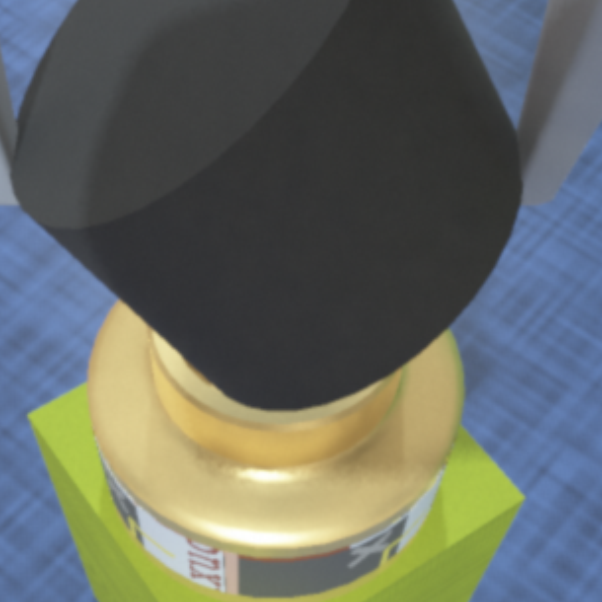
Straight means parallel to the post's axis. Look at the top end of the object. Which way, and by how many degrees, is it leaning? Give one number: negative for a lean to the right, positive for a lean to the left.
+34.8°
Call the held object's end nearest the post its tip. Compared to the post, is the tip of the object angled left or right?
Right.
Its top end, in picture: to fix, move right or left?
right
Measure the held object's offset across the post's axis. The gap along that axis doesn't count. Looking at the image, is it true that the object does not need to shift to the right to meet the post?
Yes
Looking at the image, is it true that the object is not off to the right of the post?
No
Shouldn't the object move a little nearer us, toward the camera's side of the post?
No
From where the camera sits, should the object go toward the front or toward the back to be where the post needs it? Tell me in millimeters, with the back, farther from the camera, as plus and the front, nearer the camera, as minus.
+8.4 mm
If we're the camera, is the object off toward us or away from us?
toward us
